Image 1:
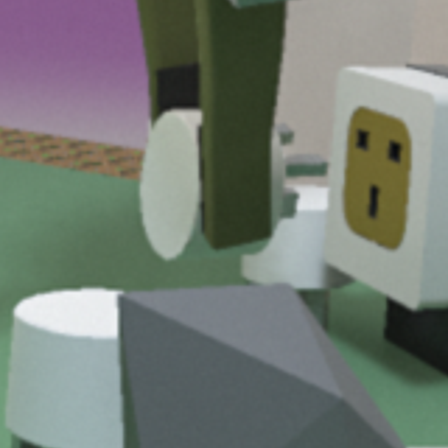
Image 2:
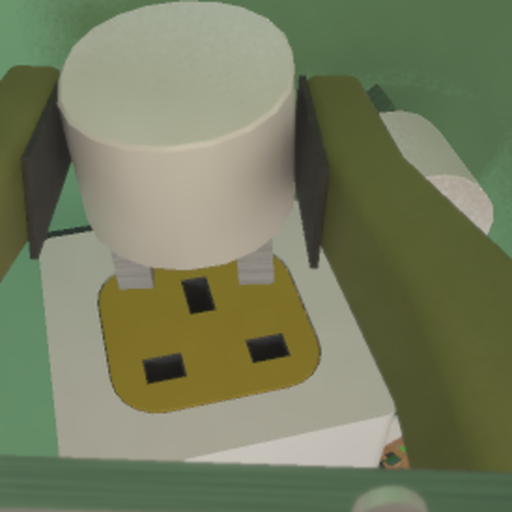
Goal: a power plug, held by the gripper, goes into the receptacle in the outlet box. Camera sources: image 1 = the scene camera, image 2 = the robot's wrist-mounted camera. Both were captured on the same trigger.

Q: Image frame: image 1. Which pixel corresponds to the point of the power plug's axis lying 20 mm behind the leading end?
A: (238, 182)

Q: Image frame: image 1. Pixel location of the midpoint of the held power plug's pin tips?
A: (300, 179)

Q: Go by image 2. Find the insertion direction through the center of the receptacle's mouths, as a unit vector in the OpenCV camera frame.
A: [-0.01, 0.77, 0.64]

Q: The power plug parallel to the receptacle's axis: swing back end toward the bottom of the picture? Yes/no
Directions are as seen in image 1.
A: no

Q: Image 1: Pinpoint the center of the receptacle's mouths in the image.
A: (375, 177)

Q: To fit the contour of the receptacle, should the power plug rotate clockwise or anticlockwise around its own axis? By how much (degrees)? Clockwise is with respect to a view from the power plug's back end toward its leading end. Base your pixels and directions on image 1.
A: anticlockwise, 14°

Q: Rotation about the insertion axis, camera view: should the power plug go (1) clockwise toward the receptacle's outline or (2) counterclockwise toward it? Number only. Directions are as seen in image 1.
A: 2

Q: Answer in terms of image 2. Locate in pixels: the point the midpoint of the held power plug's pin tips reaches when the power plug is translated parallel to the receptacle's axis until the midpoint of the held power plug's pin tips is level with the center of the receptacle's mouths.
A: (197, 323)

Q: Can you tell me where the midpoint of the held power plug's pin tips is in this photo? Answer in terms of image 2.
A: (197, 241)

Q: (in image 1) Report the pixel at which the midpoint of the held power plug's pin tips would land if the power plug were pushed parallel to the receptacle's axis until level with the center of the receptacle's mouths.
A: (378, 178)

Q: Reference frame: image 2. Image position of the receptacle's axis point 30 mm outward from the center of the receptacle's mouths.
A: (207, 224)

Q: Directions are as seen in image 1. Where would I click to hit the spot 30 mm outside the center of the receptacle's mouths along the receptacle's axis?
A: (283, 178)

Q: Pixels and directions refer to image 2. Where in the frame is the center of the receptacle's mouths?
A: (206, 321)

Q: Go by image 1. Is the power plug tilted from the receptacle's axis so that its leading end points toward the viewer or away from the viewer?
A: away

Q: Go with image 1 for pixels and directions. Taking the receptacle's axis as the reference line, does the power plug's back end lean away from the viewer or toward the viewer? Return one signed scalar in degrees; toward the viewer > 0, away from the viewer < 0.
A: 5

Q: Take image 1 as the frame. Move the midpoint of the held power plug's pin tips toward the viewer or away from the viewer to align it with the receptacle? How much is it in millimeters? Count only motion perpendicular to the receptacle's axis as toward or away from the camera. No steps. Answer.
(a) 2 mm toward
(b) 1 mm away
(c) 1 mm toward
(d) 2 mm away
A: d

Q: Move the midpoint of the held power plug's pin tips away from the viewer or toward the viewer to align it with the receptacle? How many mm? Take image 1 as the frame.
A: away, 2 mm

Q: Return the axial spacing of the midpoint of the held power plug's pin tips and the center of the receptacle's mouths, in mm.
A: 26 mm

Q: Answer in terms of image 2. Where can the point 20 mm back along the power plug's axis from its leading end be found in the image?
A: (188, 165)
